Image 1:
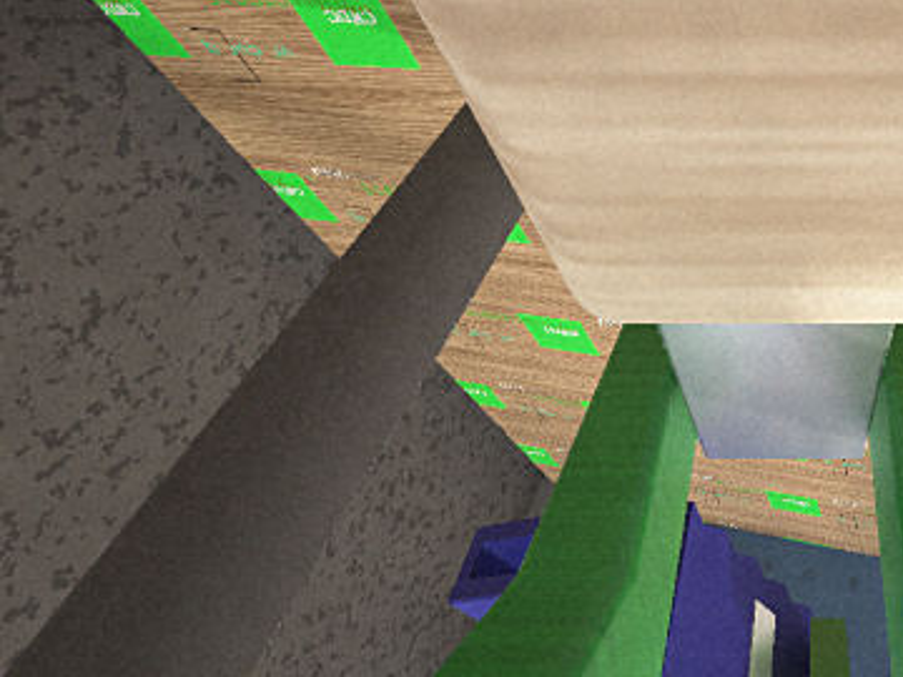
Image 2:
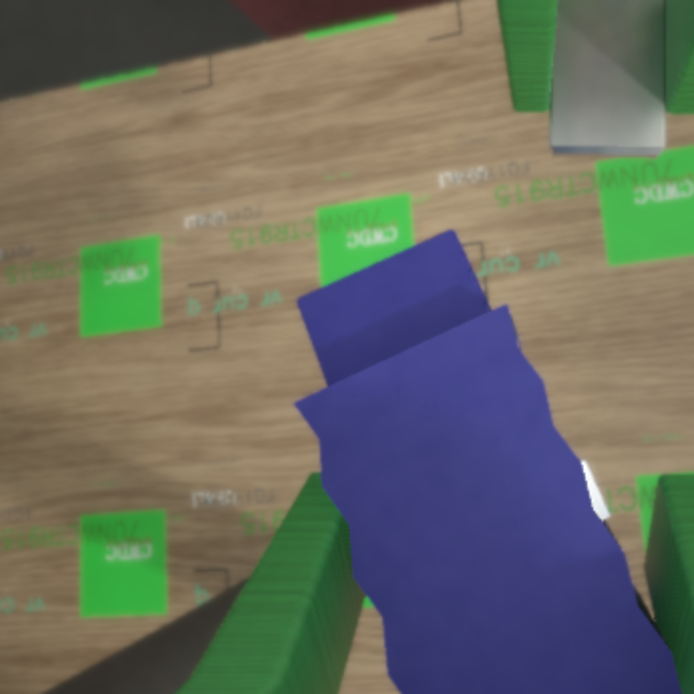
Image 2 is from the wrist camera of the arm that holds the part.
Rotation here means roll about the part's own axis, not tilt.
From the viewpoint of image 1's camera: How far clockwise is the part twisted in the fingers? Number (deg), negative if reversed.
3

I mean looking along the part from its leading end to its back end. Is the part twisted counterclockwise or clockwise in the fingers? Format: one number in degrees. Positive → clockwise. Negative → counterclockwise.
3

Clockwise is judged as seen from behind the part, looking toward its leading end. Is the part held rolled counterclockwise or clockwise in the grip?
counterclockwise

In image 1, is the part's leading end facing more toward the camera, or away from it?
toward
